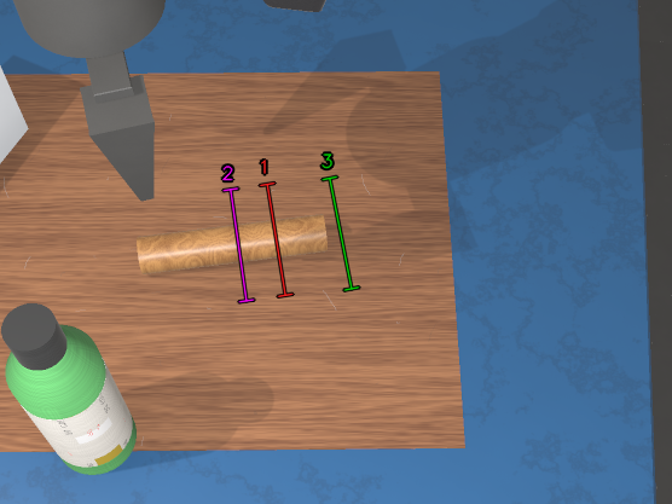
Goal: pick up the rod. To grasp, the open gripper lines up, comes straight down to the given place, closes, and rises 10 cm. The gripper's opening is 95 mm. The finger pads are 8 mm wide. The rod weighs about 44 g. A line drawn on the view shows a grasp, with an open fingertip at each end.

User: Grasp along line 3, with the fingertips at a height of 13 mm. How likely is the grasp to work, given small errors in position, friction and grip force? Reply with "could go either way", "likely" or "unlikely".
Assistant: unlikely
